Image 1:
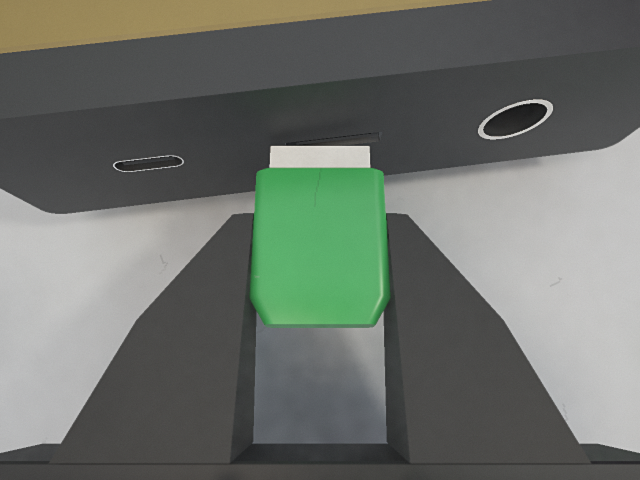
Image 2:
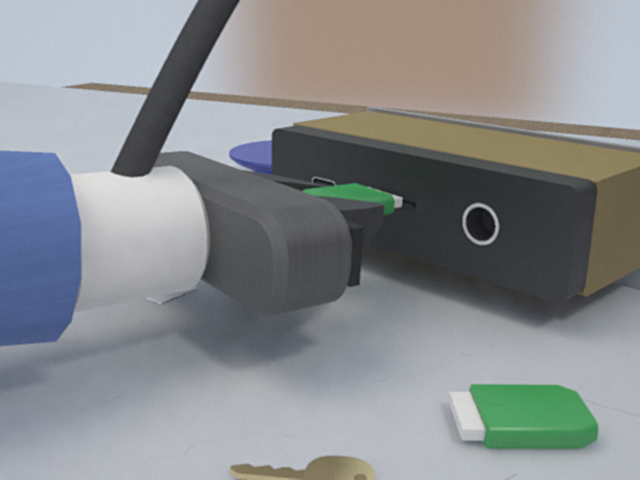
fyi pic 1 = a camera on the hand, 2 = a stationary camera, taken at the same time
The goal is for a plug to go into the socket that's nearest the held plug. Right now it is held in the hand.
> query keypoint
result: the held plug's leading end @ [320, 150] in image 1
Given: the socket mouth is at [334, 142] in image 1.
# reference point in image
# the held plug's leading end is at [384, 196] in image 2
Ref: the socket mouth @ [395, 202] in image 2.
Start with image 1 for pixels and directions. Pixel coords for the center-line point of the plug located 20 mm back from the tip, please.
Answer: [320, 222]
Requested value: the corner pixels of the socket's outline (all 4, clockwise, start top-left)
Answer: [285, 142], [382, 131], [380, 141], [287, 152]
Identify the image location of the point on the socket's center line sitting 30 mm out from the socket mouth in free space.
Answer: [350, 249]
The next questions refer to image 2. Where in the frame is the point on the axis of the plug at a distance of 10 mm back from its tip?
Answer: [369, 198]
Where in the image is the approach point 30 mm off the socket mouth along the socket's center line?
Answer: [354, 214]
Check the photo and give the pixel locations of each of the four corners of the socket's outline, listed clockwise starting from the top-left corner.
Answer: [375, 193], [416, 203], [415, 213], [375, 202]
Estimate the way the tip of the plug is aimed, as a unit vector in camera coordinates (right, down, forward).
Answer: [0.79, -0.14, 0.59]
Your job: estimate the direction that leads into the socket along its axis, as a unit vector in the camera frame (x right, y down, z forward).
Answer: [0.71, -0.22, 0.67]
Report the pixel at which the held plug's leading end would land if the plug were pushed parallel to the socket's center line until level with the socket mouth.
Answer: [389, 195]
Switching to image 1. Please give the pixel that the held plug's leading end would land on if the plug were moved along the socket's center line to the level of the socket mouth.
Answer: [318, 138]
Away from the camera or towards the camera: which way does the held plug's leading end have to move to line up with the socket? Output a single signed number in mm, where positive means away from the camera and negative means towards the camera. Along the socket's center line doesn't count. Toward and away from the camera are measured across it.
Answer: +3.3
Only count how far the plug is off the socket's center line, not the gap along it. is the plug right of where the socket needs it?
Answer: no
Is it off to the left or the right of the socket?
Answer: left
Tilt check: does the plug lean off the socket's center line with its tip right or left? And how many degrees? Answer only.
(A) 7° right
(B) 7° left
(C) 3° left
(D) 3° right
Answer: A
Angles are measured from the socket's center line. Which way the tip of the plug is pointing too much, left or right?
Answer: It points too much to the right.
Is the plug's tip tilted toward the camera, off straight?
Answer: No.
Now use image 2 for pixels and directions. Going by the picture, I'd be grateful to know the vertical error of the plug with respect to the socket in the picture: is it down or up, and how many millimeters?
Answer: Up, 4.3 mm
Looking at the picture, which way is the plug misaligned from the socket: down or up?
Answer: Up
